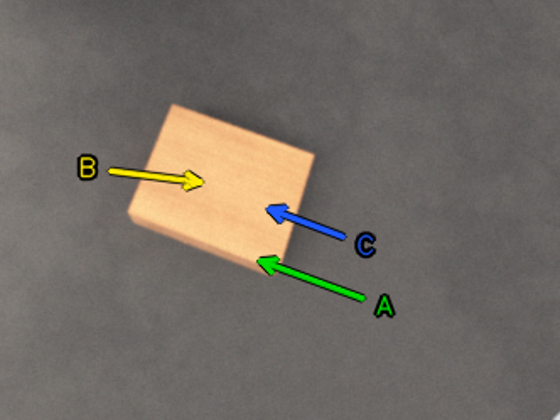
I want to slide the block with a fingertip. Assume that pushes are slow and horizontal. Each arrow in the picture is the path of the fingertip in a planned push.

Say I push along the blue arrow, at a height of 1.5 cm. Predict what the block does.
It slides along with almost no turn.
